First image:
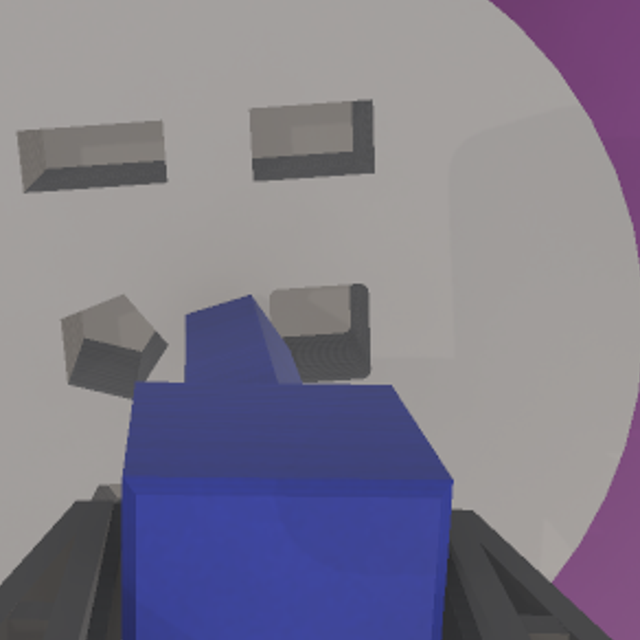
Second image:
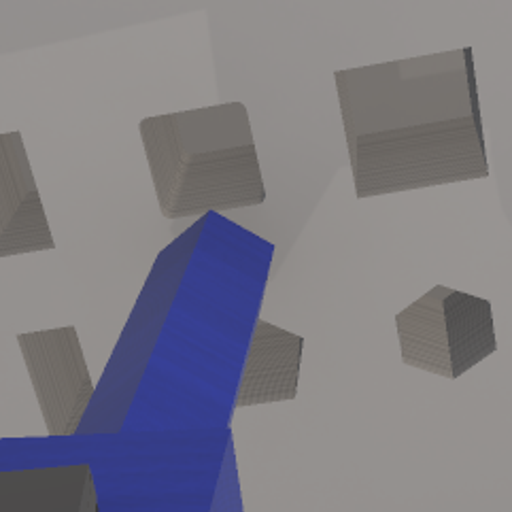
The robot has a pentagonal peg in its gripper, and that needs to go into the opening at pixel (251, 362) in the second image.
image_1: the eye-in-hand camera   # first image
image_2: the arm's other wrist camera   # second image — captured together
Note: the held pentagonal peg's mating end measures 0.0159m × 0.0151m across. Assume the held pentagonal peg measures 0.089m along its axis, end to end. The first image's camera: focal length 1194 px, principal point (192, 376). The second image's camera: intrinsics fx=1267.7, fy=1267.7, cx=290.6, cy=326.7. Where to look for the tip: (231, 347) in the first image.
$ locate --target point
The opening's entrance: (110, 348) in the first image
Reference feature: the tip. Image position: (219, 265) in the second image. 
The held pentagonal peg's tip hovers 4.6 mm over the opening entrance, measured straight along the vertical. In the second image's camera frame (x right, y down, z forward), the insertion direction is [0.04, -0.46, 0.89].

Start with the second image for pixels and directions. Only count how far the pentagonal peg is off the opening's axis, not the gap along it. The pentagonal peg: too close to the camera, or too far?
Too close
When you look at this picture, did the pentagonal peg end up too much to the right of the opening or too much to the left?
left
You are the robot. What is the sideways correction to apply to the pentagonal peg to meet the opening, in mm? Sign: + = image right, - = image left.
+6.9 mm
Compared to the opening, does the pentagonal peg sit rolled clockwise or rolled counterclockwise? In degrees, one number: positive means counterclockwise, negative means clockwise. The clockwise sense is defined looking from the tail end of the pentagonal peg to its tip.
-5
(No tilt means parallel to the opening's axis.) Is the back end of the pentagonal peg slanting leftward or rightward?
It slants leftward.
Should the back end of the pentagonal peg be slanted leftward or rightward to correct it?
It should be slanted rightward.
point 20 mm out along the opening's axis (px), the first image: (99, 390)
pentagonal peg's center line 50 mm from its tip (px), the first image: (251, 459)
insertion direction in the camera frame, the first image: [0.01, -0.30, 0.95]
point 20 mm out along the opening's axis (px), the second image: (240, 436)
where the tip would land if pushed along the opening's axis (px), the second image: (222, 251)
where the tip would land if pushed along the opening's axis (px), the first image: (230, 339)
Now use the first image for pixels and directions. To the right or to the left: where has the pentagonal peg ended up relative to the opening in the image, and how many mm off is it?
To the right, 17.6 mm
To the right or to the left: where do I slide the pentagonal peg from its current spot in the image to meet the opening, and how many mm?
To the left, 17.6 mm
